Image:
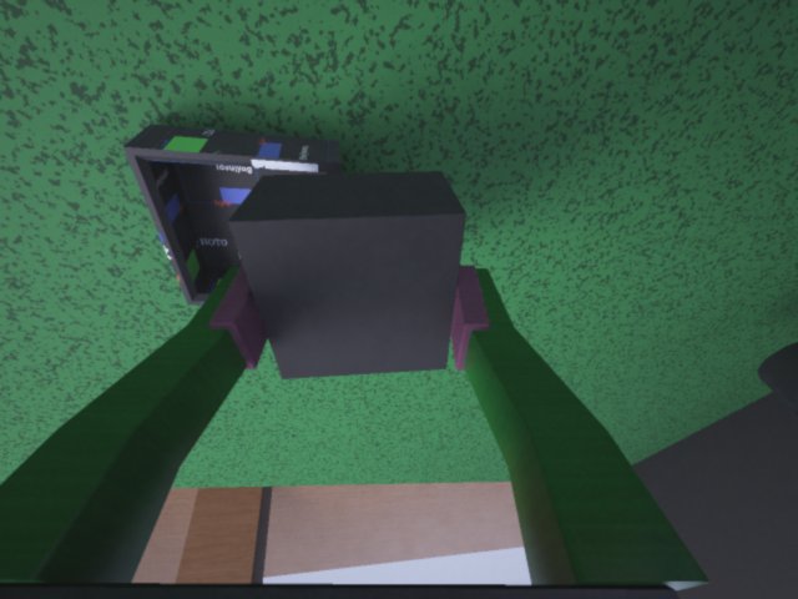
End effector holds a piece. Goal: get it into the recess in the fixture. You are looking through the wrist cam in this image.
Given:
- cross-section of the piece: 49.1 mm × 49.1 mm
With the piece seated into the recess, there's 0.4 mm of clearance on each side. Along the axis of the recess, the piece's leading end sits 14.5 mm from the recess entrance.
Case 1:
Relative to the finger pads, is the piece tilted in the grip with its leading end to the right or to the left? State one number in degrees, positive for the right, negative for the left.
-4.8
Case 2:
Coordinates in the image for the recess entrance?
[255, 242]
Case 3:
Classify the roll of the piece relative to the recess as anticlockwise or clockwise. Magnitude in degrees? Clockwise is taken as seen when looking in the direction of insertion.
anticlockwise, 6.9 degrees
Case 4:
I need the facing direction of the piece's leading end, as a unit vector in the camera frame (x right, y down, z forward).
[-0.08, -0.63, 0.77]
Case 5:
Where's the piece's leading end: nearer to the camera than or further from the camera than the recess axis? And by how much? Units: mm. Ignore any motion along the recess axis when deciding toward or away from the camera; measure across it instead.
nearer, 10.6 mm
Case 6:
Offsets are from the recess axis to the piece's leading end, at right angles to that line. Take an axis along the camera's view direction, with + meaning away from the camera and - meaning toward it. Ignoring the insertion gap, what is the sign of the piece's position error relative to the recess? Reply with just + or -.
-
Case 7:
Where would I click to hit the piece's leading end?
[360, 252]
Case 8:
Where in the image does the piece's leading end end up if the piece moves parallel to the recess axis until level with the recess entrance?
[357, 228]
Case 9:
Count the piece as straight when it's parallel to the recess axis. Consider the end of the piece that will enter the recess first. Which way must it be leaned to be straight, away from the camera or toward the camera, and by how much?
Toward the camera, 4.4°
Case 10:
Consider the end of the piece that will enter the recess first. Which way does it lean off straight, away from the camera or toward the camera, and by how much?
Away from the camera, 4.4°
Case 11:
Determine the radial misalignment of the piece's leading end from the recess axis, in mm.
35.4 mm
